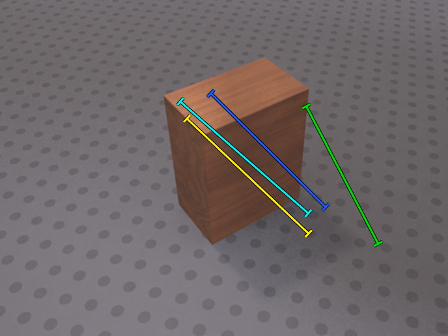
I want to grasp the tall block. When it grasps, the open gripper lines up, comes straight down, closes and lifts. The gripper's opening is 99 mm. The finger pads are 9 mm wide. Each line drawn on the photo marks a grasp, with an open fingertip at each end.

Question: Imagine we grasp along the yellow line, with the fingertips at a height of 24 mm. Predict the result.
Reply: It's held firmly, and lifts cleanly.
